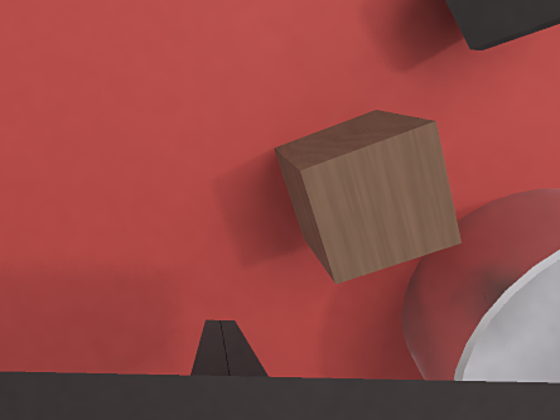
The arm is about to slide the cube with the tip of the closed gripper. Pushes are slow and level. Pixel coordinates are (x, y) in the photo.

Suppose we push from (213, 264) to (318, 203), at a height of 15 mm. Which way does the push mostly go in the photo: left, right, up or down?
right

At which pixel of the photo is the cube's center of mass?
(357, 190)

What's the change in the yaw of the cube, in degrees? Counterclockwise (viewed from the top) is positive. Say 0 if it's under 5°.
0
